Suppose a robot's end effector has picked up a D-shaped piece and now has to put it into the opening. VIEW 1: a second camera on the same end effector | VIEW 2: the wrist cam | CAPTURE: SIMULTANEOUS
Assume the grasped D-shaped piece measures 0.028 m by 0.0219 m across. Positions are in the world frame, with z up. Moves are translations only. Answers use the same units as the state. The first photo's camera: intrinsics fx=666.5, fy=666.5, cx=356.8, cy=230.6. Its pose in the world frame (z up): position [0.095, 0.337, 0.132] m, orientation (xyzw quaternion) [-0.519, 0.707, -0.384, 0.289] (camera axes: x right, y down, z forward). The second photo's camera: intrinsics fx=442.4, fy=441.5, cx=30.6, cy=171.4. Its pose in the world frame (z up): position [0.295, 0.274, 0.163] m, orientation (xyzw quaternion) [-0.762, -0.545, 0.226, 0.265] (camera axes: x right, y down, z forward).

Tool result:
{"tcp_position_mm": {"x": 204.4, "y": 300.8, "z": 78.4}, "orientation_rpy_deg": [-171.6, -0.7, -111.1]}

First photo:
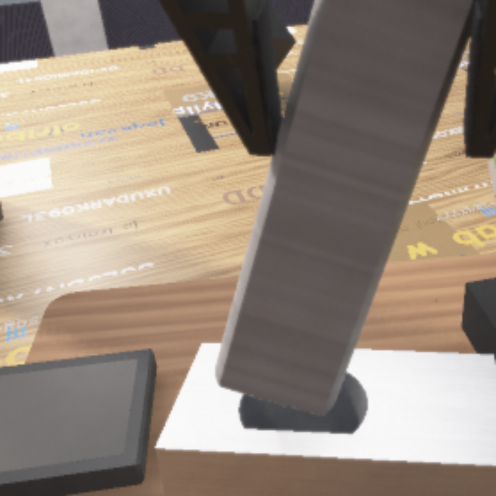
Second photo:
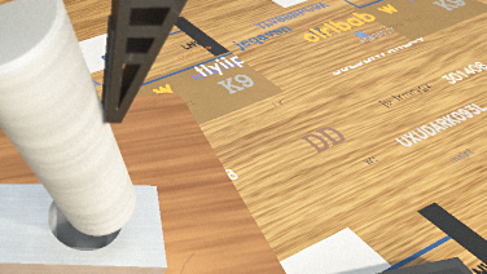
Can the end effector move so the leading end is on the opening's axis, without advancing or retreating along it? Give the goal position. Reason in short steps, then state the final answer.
Now at {"x": 204.4, "y": 300.8, "z": 78.4}
Move by {"x": -0.2, "y": -6.0, "z": -0.2}
x: 204.4 - 0.2 = 204.2
y: 300.8 - 6.0 = 294.8
z: 78.4 - 0.2 = 78.2
=> {"x": 204.2, "y": 294.8, "z": 78.2}
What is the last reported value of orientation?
[-171.6, -0.7, -111.1]
